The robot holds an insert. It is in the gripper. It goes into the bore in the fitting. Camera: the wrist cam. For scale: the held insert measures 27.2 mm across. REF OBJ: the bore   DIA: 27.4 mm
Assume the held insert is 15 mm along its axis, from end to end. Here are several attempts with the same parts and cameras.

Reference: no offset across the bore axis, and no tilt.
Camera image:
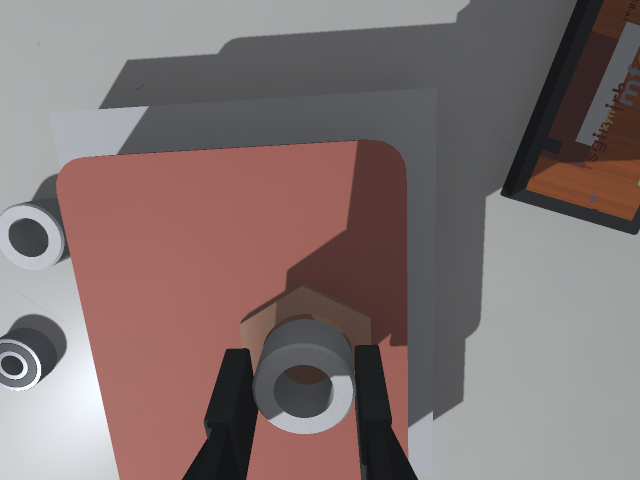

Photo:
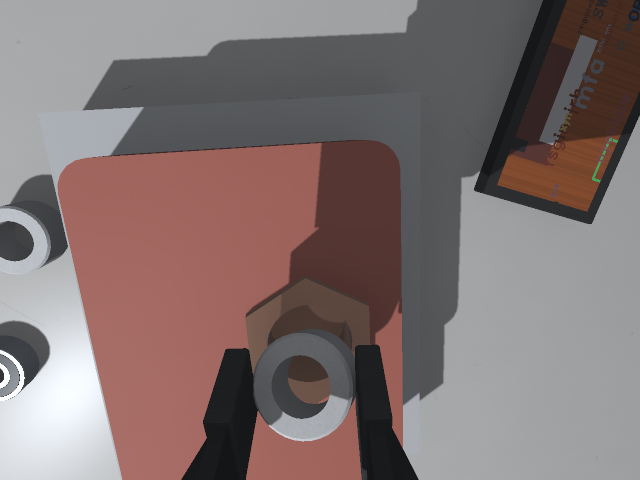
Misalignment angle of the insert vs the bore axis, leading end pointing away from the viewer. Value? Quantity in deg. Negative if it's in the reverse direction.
24

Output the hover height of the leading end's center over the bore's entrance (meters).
0.0118

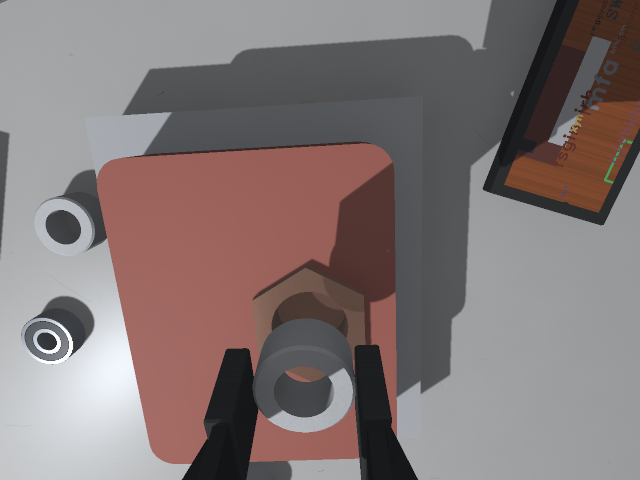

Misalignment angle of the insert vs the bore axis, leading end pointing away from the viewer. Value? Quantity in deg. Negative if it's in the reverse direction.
-2

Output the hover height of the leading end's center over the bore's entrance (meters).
0.0241

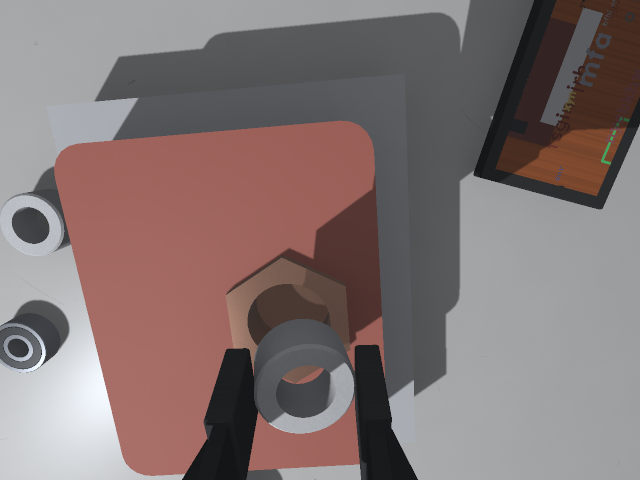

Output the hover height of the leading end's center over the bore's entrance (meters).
0.0150
